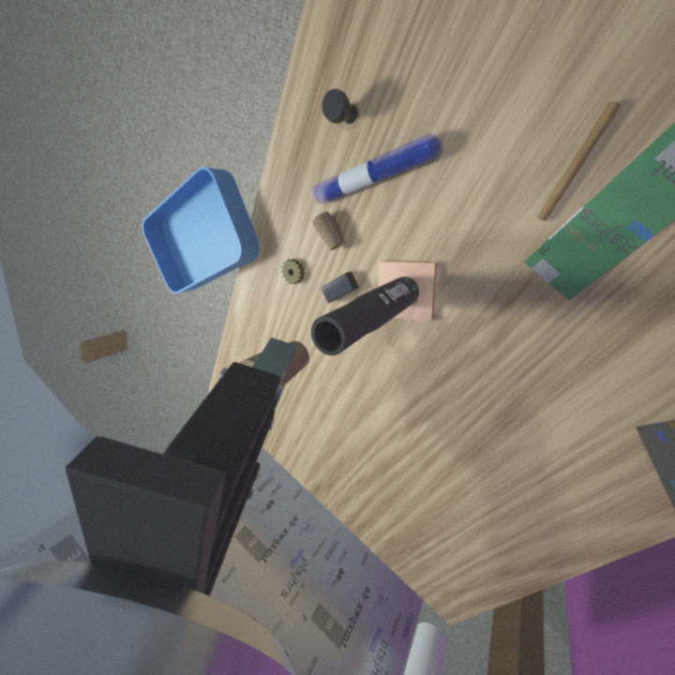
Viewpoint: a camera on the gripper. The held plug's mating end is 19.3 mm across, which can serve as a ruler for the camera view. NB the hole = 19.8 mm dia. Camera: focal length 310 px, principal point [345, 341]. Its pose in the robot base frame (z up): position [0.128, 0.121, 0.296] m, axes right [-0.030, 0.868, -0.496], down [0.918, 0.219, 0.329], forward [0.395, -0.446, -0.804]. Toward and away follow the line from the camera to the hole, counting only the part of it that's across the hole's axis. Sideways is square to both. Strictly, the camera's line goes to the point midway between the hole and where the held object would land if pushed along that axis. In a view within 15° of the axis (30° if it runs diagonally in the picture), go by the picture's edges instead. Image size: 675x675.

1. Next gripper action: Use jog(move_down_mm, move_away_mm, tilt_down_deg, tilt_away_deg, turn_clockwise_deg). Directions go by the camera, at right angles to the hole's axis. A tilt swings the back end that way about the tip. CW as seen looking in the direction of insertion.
jog(-0.1, 0.0, 0, 0, 0)
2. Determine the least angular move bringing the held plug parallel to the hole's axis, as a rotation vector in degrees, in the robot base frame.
[0, 0, 0]
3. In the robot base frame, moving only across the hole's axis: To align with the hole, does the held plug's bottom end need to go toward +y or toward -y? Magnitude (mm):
0 mm
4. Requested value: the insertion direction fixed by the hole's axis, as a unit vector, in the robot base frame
[0.00, 0.00, -1.00]
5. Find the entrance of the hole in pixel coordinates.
[327, 336]
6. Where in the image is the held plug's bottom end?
[297, 354]
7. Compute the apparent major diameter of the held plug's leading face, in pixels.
28 px
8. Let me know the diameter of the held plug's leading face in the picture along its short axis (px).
20 px
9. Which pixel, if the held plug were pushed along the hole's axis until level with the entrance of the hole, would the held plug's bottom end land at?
[327, 336]
